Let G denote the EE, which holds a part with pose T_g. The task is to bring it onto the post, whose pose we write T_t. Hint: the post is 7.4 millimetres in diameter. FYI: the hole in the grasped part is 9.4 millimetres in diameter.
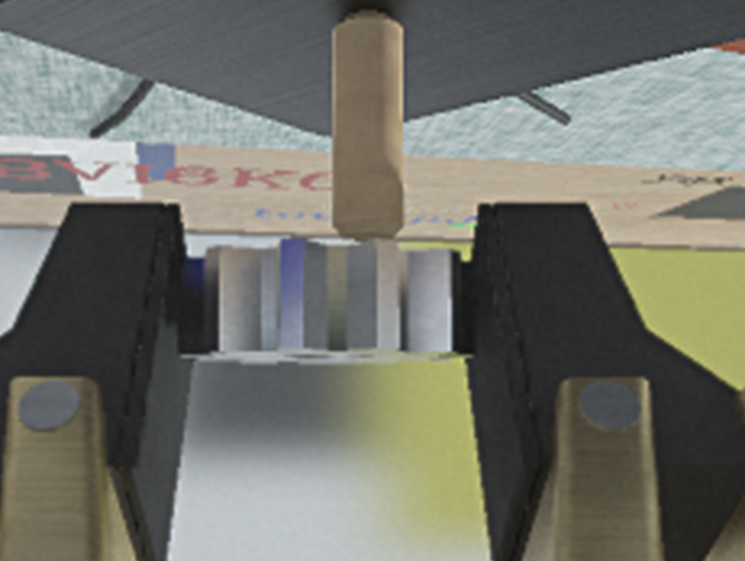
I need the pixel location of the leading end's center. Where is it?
(327, 263)
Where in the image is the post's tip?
(368, 237)
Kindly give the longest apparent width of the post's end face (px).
50
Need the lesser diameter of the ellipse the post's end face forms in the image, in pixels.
9
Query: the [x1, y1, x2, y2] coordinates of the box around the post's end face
[343, 232, 393, 241]
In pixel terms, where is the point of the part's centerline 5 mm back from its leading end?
(327, 312)
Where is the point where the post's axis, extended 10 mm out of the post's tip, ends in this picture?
(369, 333)
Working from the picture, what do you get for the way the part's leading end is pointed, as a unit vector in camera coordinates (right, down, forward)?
[0.00, -0.99, 0.11]
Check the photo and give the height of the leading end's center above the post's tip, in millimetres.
3
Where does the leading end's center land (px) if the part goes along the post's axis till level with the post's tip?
(327, 235)
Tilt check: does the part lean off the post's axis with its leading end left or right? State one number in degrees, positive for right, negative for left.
0
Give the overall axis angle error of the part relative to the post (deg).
0
